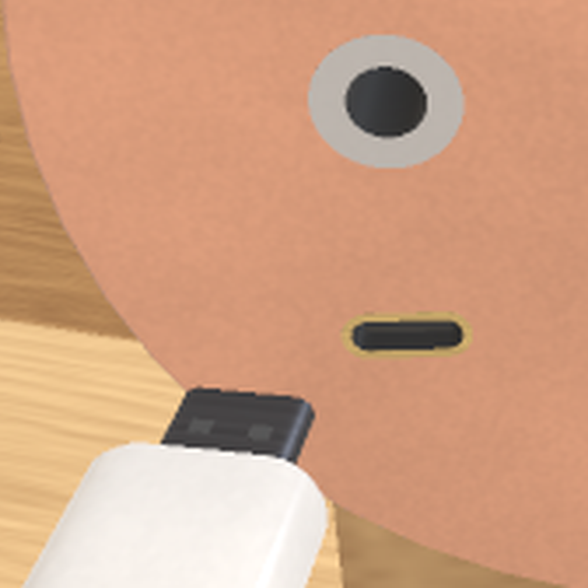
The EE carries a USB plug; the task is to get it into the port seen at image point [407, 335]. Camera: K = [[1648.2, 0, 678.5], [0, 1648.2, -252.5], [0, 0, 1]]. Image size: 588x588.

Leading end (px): (250, 405)
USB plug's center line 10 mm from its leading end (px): (190, 535)
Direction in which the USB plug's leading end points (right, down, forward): [0.10, -0.36, 0.93]
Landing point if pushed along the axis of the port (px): (311, 205)
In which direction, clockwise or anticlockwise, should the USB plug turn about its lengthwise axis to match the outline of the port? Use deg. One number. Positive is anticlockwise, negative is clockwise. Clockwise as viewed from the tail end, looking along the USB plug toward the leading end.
+3
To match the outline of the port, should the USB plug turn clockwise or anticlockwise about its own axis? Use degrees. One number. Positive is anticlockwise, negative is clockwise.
+3
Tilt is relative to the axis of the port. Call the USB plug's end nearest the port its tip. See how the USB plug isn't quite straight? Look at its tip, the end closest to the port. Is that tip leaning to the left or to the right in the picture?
Right
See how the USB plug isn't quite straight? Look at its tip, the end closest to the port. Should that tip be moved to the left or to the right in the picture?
Left
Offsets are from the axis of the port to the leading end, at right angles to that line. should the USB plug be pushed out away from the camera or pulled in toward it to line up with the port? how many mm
pushed out away from the camera, 9.7 mm
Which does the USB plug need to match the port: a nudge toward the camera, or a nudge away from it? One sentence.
It needs a nudge away from the camera.
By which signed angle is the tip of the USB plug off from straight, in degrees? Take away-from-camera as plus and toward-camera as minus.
-3°
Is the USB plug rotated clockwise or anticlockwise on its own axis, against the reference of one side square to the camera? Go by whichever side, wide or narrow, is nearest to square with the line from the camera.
Anticlockwise
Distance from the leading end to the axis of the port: 1.34 cm
